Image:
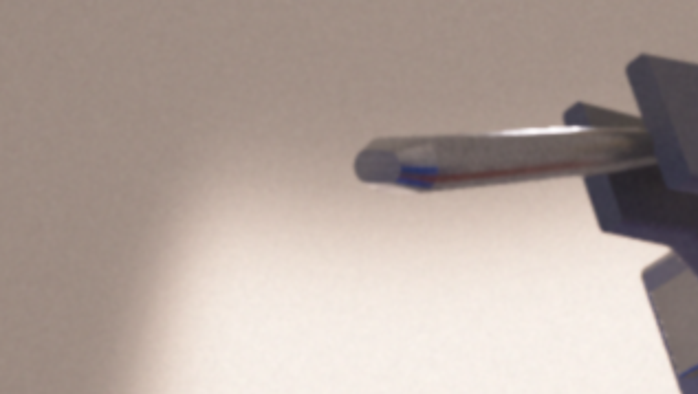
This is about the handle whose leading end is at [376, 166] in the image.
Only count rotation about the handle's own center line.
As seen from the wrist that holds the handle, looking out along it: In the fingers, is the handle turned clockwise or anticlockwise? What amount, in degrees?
Anticlockwise, 31°
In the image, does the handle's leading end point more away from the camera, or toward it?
Toward
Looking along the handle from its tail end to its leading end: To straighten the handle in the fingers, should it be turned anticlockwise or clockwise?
Clockwise
